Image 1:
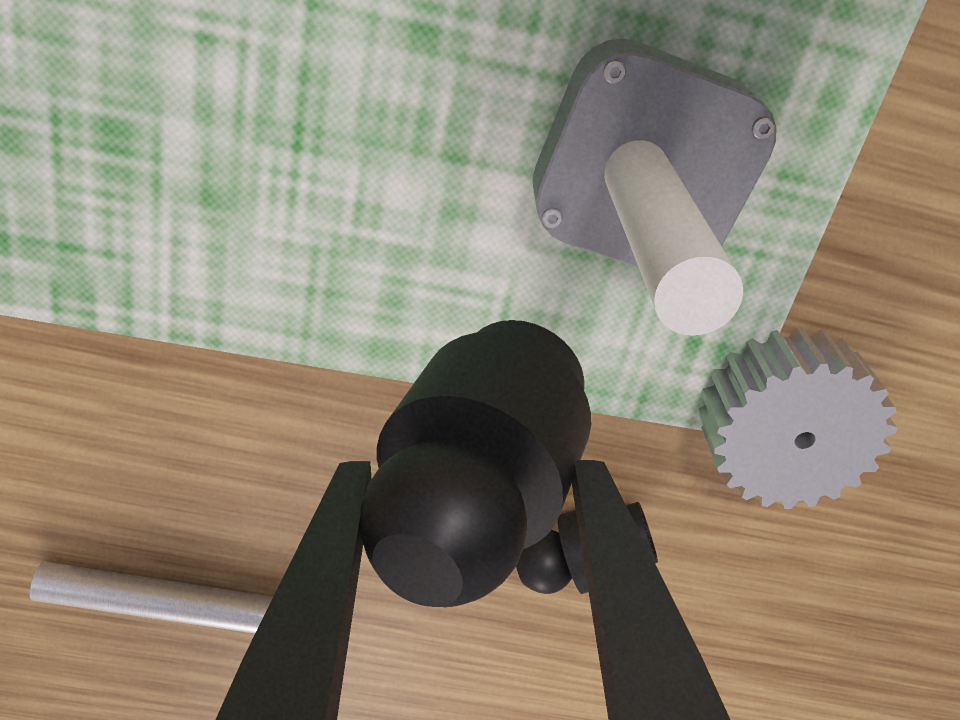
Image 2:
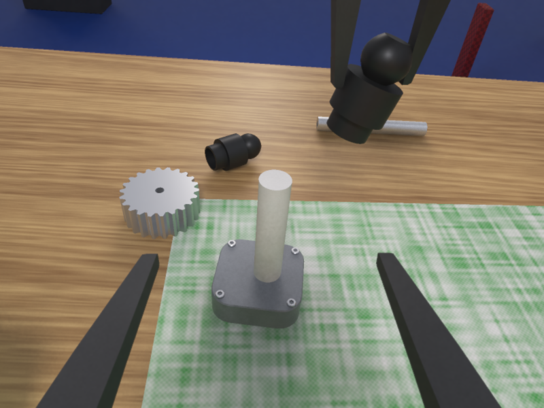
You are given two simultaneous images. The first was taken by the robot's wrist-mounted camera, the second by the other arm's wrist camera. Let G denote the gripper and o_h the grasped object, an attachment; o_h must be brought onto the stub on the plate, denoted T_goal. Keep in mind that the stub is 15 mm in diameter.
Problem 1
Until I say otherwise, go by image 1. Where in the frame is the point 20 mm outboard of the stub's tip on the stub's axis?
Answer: [729, 358]

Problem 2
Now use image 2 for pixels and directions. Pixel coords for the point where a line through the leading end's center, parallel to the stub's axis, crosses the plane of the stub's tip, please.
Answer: [338, 169]

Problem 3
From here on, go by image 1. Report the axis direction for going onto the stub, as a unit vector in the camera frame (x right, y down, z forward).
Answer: [-0.01, -0.52, 0.85]

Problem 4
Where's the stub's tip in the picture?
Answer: [698, 297]

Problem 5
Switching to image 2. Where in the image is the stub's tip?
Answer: [275, 179]

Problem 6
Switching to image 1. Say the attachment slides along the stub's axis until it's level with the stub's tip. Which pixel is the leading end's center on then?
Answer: [516, 310]

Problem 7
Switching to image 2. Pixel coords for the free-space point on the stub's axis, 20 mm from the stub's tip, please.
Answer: [278, 141]

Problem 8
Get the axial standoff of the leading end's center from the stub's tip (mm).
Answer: 21 mm

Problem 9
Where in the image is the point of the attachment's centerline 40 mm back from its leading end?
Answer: [395, 43]

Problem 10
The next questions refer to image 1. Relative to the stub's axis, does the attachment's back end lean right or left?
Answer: Left

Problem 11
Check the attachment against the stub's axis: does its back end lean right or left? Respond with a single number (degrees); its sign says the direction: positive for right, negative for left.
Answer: -19

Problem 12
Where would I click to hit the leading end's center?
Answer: [522, 375]

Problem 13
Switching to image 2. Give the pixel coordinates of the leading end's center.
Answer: [346, 131]
